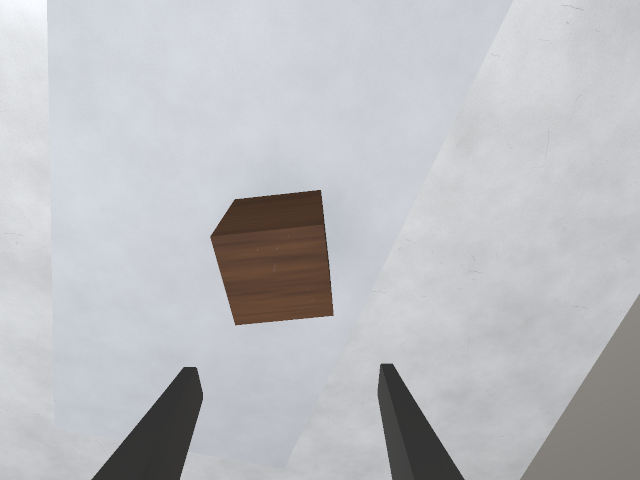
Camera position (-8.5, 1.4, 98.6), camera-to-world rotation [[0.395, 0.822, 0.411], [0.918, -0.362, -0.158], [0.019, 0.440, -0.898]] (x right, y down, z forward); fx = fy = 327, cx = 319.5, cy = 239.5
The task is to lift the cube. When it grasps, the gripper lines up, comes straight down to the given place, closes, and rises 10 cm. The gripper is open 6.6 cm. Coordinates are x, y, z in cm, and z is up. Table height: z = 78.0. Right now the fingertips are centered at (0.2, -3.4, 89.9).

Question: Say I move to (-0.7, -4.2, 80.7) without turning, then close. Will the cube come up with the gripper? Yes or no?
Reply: Yes

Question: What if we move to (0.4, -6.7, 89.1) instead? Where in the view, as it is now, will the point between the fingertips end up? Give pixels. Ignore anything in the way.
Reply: (221, 389)

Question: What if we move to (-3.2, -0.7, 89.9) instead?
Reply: (322, 283)

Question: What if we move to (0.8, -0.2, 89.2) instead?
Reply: (373, 350)

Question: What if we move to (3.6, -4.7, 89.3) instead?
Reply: (298, 426)
